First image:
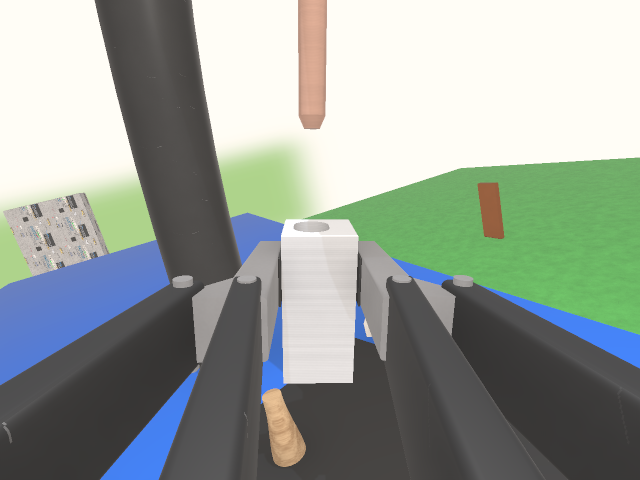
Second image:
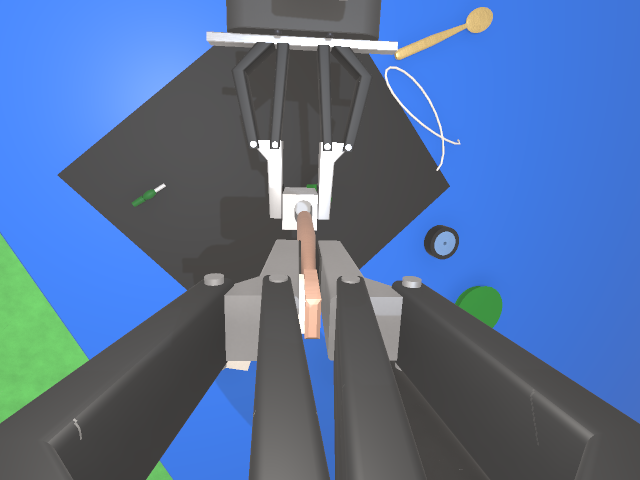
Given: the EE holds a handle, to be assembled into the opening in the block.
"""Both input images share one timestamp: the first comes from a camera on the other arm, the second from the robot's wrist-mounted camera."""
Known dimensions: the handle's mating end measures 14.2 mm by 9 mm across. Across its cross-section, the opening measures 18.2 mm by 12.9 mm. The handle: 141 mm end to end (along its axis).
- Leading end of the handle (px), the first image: [311, 128]
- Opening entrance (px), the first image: [311, 226]
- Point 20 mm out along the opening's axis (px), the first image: [311, 170]
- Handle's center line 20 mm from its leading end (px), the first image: [312, 64]
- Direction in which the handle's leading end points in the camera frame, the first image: [-0.01, 0.97, 0.25]
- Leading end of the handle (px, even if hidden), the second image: [304, 220]
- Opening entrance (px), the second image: [303, 212]
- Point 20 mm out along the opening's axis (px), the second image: [303, 217]
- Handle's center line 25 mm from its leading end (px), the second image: [304, 228]
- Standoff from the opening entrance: 34 mm
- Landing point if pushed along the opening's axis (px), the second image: [303, 212]
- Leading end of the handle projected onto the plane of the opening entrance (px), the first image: [311, 226]
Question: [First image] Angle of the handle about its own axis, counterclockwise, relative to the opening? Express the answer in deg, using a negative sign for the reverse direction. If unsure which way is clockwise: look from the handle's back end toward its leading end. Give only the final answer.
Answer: 0
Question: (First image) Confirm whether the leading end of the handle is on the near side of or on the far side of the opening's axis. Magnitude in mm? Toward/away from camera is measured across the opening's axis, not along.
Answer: 0 mm
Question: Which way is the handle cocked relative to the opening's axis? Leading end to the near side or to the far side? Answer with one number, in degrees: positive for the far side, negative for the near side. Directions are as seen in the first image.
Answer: 0
